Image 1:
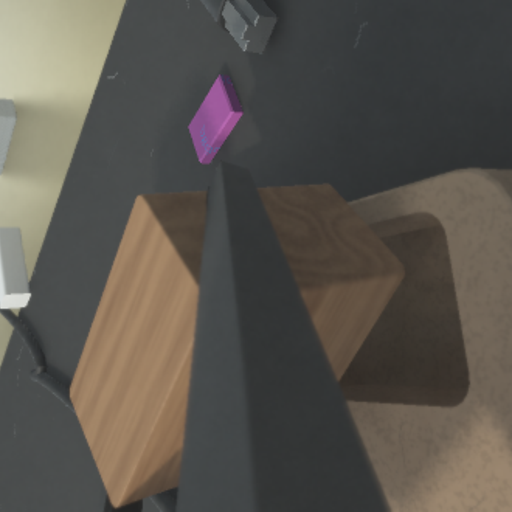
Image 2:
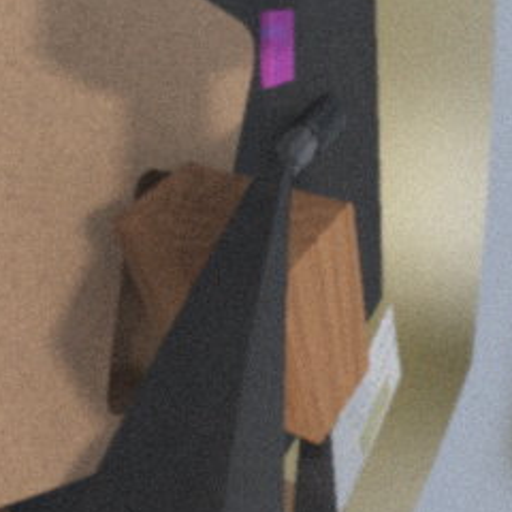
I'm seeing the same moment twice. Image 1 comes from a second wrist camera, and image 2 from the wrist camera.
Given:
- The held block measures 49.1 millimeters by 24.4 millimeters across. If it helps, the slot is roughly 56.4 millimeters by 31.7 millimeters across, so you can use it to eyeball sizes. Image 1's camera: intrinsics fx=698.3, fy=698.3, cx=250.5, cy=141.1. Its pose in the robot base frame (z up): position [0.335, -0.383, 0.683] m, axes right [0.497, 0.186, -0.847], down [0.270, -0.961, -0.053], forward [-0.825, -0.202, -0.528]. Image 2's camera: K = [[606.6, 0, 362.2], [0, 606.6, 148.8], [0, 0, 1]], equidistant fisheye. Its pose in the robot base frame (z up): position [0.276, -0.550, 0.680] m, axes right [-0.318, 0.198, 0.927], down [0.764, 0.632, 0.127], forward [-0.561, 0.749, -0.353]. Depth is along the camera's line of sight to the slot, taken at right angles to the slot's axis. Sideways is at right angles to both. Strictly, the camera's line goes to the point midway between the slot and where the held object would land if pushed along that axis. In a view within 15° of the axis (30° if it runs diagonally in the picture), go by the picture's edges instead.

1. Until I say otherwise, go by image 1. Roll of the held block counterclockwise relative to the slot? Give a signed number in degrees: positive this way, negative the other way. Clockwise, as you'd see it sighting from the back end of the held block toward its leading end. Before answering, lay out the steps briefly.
Across its leading end, its midline runs from [279, 273] to [348, 366]
Matched to the slot, that would run from [301, 255] to [323, 382]
So it's rolled about 39° counterclockwise
Final answer: 39

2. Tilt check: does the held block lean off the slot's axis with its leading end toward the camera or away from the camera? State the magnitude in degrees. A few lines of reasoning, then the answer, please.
Leading end at [312, 317]
30 mm back along its center line: [180, 345]
If it were straight, that would be at [173, 331]
The difference has a component of 5.2 px toward the camera
At about 2.55 px/mm, that's 5.2 / 2.55 = 2.0 mm
Its back end leans asin(2.0 / 30) = 4° that way, so its leading end points away from the camera
Final answer: Away, 4 degrees

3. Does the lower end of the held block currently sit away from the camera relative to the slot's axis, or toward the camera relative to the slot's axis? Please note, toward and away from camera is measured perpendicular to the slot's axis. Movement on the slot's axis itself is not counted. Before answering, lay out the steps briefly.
Image 1: leading end at [312, 317], slot at [345, 314]
Image 2: leading end at [181, 276], slot at [163, 294]
Let g be the gap along the axis, d the offset away from image 1's camera, and s the offset downward in image 1
s ≈ -0.1 mm
In image 1 it looks 6.6 mm out along the axis: 0.77 g + 0.63 d = 6.6
In image 2 it looks -5.2 mm across the axis (down is positive): -0.97 d + 0.24 s = -5.2
Solving: g = 4.2 mm, d = 5.3 mm
Final answer: Away

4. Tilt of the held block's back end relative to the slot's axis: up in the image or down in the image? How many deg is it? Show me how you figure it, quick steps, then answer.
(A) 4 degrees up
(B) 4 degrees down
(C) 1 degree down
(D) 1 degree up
Leading end at [312, 317]
30 mm back along its center line: [180, 345]
If it were straight, that would be at [173, 331]
The difference has a component of 14.2 px down in the image
At about 6.05 px/mm, that's 14.2 / 6.05 = 2.3 mm
Its back end leans asin(2.3 / 30) = 4° that way, so its leading end points up in the image
Final answer: B

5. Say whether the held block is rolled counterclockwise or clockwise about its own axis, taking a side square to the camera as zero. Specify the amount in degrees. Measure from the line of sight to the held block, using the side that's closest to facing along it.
Counterclockwise, 36 degrees
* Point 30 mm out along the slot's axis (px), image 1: [209, 328]
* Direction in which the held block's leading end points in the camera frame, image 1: [0.80, 0.00, 0.60]
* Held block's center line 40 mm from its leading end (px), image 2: [333, 335]
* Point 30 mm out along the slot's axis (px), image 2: [275, 328]
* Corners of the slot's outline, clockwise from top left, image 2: [139, 165], [220, 181], [187, 394], [104, 419]
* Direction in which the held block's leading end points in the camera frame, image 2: [-0.88, -0.18, 0.43]
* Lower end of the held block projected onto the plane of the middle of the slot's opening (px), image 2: [167, 272]
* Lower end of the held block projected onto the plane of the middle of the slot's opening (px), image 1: [329, 315]

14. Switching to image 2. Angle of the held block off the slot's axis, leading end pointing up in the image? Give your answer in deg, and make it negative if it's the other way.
5

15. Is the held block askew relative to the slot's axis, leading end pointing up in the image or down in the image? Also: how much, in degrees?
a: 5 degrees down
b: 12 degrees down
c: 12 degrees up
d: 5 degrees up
d
